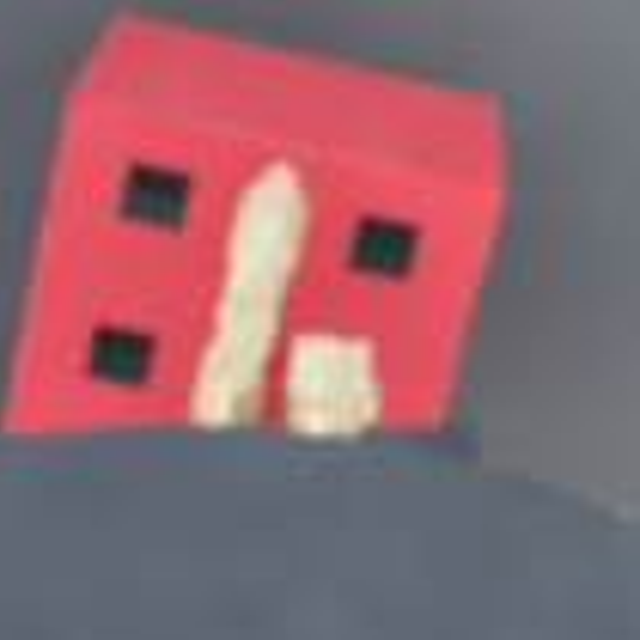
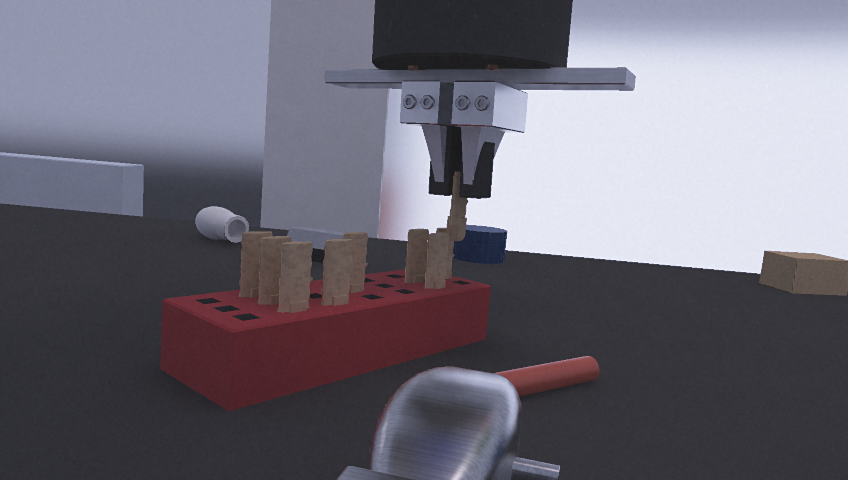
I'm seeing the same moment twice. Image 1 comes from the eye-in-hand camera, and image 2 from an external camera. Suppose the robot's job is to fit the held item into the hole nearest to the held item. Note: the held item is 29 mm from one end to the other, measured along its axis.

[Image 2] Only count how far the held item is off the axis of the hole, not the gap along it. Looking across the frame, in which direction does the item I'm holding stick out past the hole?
To the left.
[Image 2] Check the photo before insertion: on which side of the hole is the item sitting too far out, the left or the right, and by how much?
The left, 4.5 mm
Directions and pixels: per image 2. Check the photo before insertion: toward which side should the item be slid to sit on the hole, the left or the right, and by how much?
The right, 4.5 mm
